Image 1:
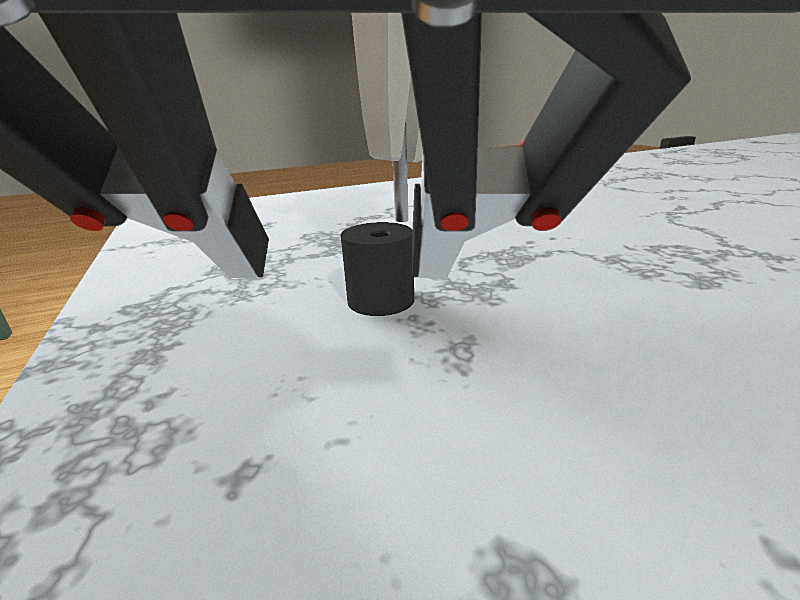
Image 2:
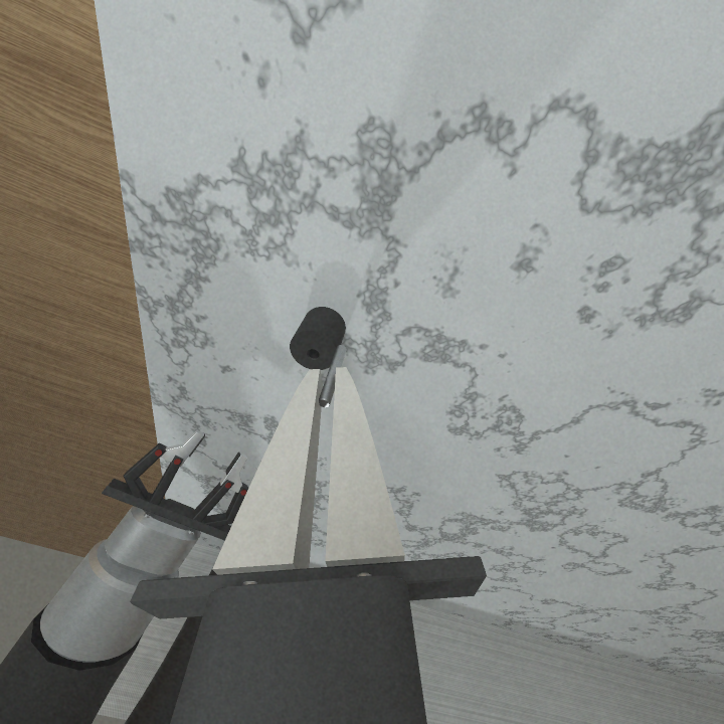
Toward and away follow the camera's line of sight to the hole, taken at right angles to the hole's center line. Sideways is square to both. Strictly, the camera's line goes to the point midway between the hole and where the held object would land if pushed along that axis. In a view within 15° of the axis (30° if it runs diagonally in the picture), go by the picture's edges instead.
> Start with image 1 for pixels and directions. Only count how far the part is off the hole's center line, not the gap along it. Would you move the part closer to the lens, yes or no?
Yes

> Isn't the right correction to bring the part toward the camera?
Yes

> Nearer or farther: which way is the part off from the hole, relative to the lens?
Farther

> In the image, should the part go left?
Yes

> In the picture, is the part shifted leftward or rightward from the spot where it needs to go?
It's shifted rightward.

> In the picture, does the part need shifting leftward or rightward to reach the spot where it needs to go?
It needs shifting leftward.
